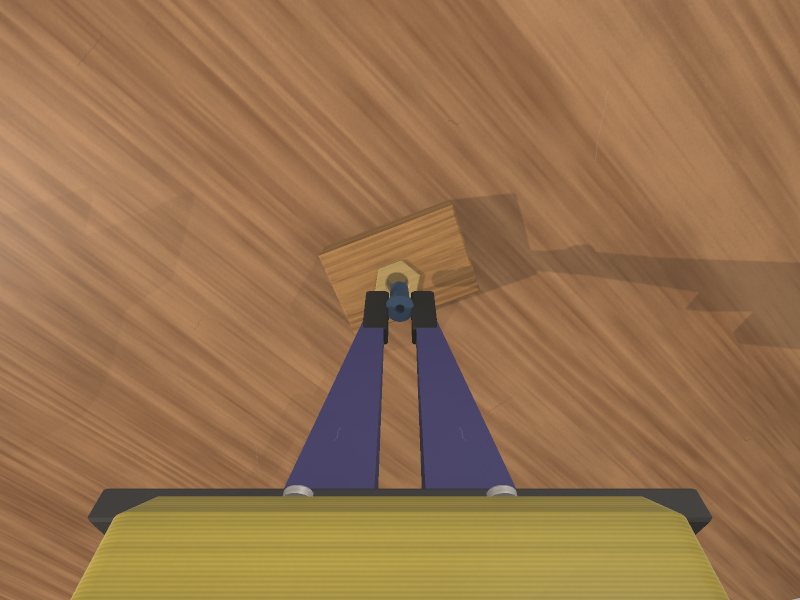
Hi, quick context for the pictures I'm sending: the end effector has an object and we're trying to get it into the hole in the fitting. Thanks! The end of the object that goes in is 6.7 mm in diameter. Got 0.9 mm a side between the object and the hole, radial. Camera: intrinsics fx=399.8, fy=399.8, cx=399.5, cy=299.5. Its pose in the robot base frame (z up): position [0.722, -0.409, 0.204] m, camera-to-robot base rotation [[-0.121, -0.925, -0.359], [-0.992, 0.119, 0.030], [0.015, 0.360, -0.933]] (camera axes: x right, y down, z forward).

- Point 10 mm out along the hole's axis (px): (397, 293)
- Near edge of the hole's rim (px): (397, 273)
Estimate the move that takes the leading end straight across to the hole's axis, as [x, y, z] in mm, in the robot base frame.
[0.0, 0.6, 0.0]
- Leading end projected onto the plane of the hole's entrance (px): (399, 283)
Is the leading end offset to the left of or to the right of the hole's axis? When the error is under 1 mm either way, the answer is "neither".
neither
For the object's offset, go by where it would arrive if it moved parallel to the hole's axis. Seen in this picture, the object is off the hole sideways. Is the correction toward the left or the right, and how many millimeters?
Toward the left, 1 mm
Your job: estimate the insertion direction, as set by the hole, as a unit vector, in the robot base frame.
[0.00, 0.00, -1.00]
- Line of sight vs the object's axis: 20 deg
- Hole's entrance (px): (397, 283)
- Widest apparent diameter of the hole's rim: 22 px
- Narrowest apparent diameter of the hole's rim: 21 px
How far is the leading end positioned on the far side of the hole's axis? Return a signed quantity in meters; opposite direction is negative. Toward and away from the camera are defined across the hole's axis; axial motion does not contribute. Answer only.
0.000
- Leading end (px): (399, 290)
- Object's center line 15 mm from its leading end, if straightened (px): (399, 306)
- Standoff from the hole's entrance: 0.007 m
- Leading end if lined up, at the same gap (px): (397, 290)
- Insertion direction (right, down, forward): [-0.01, -0.36, 0.93]
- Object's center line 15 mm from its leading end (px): (399, 306)
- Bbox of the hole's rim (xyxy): [386, 273, 408, 294]
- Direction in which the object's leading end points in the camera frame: [-0.01, -0.36, 0.93]
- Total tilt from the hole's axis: 0 deg
